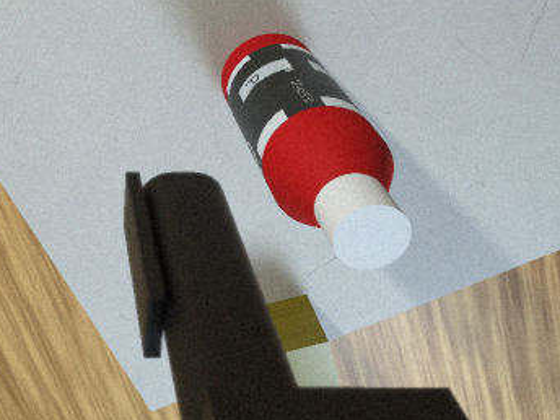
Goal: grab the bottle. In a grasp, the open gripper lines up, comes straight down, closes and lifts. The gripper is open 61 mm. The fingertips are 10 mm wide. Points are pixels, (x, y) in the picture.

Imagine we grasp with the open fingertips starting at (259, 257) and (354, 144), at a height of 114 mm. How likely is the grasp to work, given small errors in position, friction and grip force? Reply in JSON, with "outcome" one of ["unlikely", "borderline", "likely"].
{"outcome": "borderline"}
